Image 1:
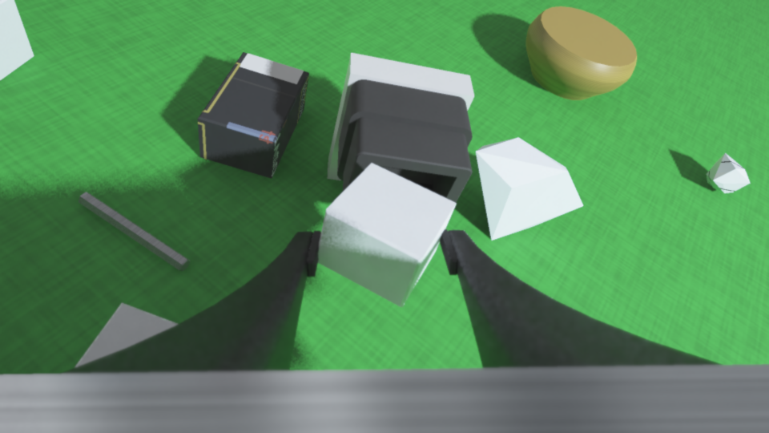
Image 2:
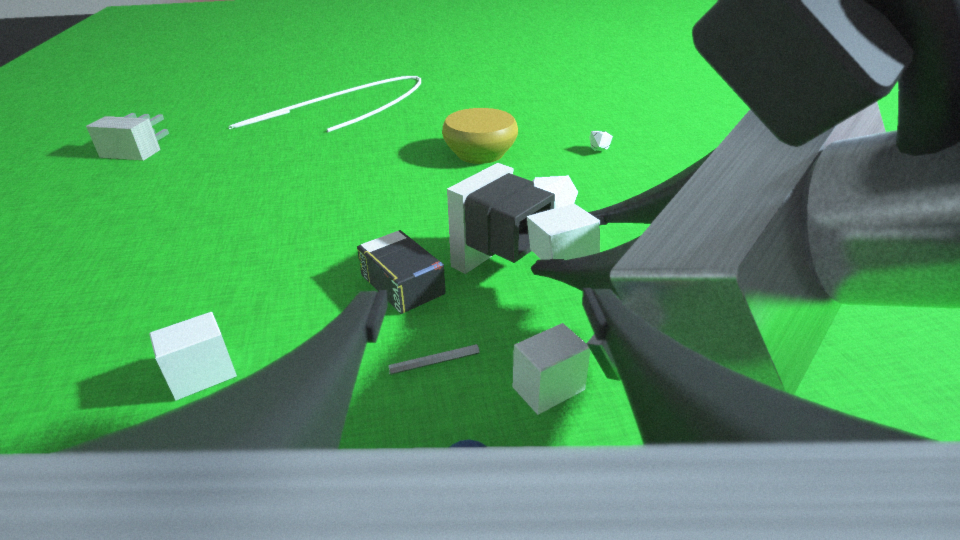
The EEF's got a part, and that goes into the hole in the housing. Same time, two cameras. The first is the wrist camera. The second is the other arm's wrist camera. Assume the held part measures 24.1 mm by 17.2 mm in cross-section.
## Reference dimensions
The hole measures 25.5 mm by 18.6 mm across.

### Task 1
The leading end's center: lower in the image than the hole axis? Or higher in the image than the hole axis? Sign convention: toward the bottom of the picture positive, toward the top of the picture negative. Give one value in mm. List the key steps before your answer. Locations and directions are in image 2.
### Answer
Leading end at [551, 226], hole at [534, 228]
Gap along the axis ≈ 11.0 mm
Pushed straight in, it lands at [532, 218]
Its miss has a component of 8.1 px toward the top of the picture
Scale that way ≈ 2.07 px/mm
Offset = 8.1 / 2.07 = 3.9 mm
Answer: -3.9
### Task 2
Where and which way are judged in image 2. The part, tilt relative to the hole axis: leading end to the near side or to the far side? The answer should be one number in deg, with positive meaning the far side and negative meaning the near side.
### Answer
29
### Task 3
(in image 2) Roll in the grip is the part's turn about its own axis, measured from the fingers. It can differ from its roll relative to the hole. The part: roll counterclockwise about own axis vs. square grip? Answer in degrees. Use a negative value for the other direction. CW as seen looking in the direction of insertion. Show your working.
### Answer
Across its leading end, its midline runs from [529, 232] to [573, 219]
Square in the fingers, that would run from [530, 237] to [572, 214]
So it's rolled about 14° clockwise
Answer: -14
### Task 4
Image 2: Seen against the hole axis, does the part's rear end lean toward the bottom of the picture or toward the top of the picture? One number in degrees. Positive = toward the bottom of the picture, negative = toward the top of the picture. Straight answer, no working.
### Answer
9
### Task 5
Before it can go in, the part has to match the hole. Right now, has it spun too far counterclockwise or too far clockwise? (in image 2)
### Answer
counterclockwise
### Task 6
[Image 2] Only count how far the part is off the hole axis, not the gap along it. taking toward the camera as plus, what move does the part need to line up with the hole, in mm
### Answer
-5.5 mm
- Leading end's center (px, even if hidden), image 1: [405, 206]
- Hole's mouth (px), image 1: [404, 192]
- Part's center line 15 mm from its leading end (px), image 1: [381, 238]
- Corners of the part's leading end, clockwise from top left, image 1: [374, 164], [454, 202], [435, 247], [361, 210]
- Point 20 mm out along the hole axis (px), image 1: [408, 249]
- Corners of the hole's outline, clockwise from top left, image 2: [519, 221], [551, 201], [548, 233], [518, 255]
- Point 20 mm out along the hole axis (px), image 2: [569, 242]
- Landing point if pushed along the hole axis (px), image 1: [403, 176]
